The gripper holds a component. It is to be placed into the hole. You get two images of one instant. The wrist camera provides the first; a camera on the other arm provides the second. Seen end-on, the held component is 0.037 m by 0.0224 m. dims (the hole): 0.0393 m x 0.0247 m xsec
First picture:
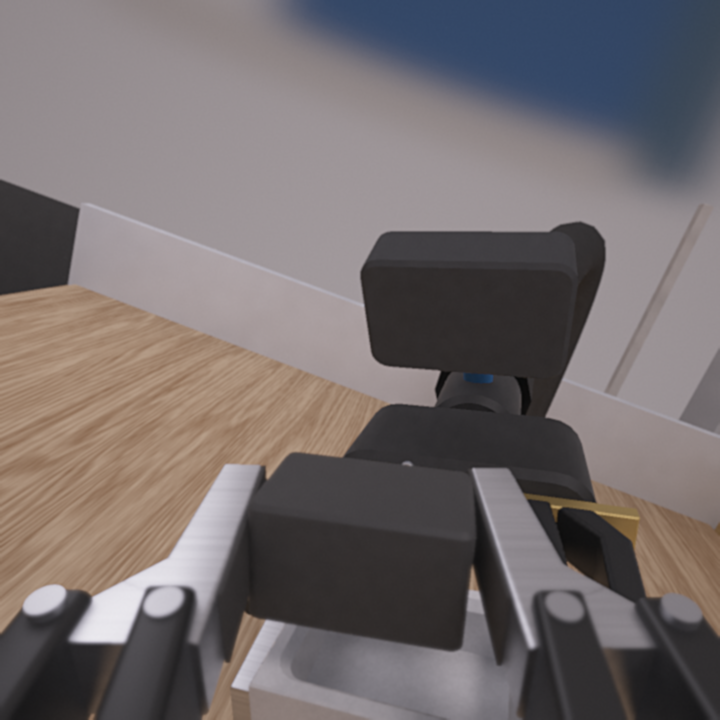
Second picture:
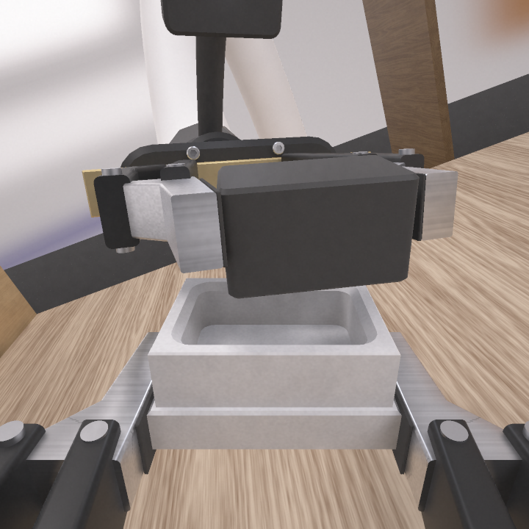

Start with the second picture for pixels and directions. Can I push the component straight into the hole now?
No. Swing the component's rear end 3° to the right and 3° further from the camera, pivoting on its leading end. Roll it 7° clockwise, as seen from its rear end. Move the component 8.1 mm to the left and 2.0 mm nearer to the camera. Then guide it straight in.
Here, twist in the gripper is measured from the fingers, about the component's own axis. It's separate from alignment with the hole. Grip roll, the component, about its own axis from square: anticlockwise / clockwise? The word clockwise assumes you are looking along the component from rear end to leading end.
clockwise
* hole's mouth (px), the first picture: (406, 638)
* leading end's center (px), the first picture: (362, 593)
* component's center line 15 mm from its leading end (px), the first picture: (366, 521)
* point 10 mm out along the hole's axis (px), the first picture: (406, 594)
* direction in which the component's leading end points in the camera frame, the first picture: [-0.05, 0.97, 0.24]
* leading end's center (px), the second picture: (310, 267)
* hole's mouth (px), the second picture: (274, 308)
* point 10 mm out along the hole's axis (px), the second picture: (274, 269)
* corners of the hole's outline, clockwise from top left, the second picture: (199, 284), (349, 284), (371, 339), (176, 339)
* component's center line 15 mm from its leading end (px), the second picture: (309, 203)
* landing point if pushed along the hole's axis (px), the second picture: (308, 305)
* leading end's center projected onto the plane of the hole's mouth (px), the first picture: (363, 635)
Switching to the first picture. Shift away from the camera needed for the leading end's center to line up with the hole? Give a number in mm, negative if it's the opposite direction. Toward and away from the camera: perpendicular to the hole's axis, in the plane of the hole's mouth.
-0.6
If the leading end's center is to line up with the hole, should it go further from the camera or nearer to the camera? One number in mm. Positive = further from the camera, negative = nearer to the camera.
-0.6
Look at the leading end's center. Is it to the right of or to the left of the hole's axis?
left
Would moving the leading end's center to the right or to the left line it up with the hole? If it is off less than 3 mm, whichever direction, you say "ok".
right
